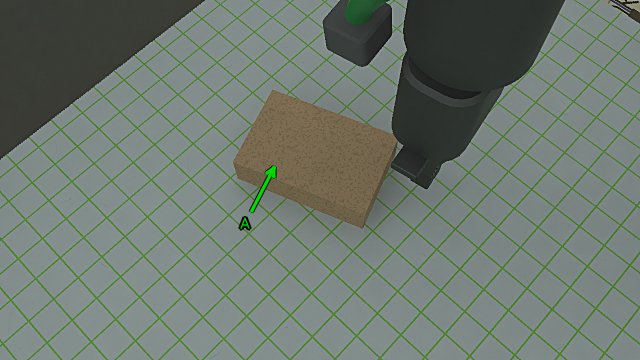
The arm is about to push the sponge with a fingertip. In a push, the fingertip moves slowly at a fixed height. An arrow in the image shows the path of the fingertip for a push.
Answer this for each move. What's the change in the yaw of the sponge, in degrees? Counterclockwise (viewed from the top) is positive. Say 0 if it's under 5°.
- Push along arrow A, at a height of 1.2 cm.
-17
